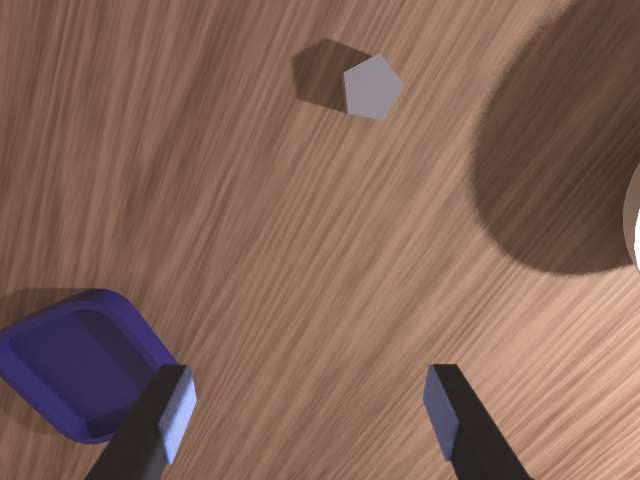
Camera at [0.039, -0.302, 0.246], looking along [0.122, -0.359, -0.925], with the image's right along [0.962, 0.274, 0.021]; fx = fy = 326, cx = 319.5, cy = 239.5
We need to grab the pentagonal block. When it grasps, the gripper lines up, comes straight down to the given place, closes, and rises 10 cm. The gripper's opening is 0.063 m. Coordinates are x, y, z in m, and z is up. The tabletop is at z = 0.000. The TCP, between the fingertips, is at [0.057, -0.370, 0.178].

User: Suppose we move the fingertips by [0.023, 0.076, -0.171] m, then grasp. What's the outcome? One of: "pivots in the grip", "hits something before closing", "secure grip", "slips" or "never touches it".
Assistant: secure grip
